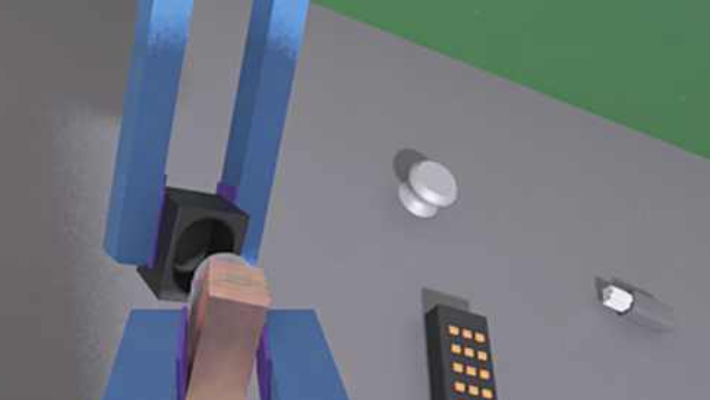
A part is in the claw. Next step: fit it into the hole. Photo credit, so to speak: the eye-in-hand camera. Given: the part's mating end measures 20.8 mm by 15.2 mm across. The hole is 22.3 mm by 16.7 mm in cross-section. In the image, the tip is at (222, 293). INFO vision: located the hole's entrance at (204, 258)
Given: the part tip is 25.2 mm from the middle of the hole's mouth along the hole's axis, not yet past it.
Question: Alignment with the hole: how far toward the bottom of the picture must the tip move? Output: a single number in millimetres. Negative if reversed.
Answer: 0.7
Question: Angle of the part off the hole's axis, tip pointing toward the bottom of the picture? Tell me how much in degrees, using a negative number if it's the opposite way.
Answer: 5
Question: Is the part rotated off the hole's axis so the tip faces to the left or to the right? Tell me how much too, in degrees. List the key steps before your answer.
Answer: Tip at (222, 293)
30 mm back along its center line: (223, 342)
If it were straight, that would be at (276, 349)
The difference has a component of 49.5 px to the left
At about 4.61 px/mm, that's 49.5 / 4.61 = 10.7 mm
Its back end leans asin(10.7 / 30) = 21° that way, so its tip points to the right
Answer: 21 degrees right
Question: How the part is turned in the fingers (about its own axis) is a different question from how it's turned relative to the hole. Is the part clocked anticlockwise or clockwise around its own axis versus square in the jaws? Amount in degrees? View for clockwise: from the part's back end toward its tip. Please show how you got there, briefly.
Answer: Across its tip, its midline runs from (192, 287) to (251, 299)
Square in the fingers, that would run from (192, 293) to (252, 293)
So it's rolled about 12° clockwise
Answer: 12 degrees clockwise
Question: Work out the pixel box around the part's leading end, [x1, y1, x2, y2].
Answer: [190, 254, 254, 331]
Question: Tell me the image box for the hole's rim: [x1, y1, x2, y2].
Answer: [173, 219, 235, 296]
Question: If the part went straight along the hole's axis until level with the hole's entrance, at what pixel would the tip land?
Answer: (187, 258)
